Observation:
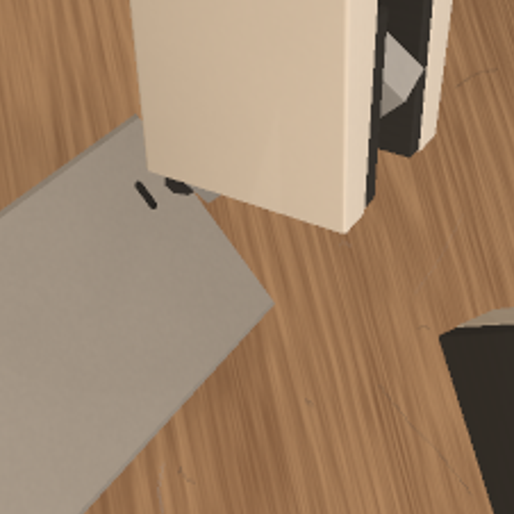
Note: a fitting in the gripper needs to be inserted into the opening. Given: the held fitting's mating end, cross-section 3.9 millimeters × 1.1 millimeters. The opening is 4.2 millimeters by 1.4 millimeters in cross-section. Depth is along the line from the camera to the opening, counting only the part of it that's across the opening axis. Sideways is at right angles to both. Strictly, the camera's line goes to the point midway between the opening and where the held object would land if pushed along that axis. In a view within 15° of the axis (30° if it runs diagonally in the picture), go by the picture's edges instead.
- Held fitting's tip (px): (170, 187)
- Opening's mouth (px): (146, 195)
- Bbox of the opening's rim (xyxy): [134, 181, 157, 209]
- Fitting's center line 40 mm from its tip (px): (366, 79)
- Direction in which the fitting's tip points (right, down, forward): [-0.53, 0.25, 0.81]
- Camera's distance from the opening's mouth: 14.2 cm
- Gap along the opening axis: 0.3 cm
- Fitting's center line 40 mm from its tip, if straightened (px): (409, 37)
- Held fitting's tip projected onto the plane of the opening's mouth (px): (155, 196)
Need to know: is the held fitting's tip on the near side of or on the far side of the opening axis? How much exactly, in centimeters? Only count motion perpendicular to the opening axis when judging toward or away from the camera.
Far side, 0.1 cm
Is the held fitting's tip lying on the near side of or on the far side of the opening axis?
Far side
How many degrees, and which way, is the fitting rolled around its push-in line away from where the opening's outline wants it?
15° counterclockwise.
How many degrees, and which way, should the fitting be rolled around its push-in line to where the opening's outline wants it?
15° clockwise.
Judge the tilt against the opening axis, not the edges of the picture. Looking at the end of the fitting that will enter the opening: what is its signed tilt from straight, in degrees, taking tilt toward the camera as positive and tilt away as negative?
-13°
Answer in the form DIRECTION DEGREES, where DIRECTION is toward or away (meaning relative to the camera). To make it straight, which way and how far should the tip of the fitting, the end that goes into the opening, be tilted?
toward 13
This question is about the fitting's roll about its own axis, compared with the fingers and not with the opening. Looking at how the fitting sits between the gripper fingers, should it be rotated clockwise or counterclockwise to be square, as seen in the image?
Clockwise
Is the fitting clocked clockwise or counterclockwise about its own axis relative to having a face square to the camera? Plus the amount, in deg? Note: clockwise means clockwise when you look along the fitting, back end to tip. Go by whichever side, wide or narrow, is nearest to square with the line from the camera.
Counterclockwise, 23 degrees
